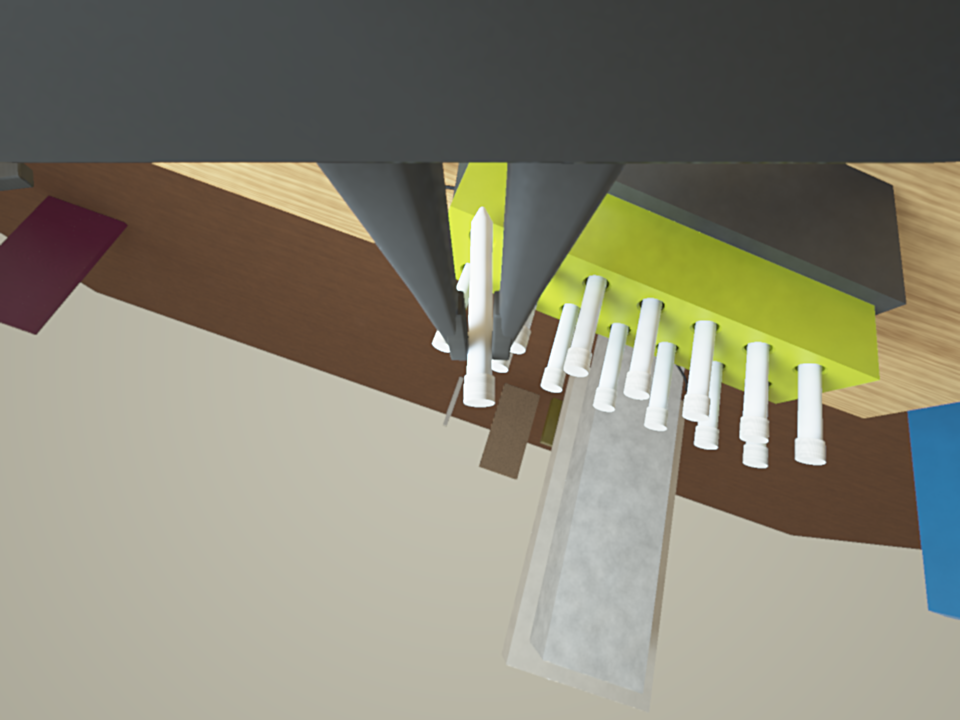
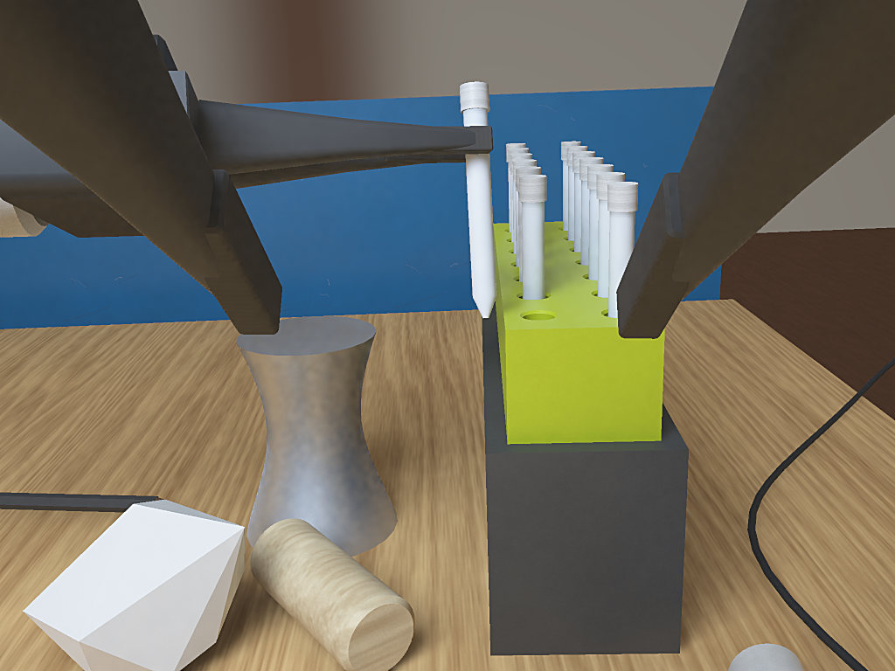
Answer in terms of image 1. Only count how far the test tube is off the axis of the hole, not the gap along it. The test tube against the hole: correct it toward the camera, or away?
away
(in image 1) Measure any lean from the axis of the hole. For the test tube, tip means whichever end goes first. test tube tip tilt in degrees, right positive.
-17
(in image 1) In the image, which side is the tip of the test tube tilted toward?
Left
